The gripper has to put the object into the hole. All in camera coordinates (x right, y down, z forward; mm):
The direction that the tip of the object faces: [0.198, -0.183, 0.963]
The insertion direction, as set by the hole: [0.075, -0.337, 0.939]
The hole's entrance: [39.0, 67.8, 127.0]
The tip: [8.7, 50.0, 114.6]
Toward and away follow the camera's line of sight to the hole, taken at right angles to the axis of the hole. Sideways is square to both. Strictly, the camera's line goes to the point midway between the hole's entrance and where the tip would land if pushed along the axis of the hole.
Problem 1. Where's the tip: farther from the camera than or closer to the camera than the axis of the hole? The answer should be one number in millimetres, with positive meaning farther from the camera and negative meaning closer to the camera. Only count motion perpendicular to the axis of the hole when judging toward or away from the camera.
-26

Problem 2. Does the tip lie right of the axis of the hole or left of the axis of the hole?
left

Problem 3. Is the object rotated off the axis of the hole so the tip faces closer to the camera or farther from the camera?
farther

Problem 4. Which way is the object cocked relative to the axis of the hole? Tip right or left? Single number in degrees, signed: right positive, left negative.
6
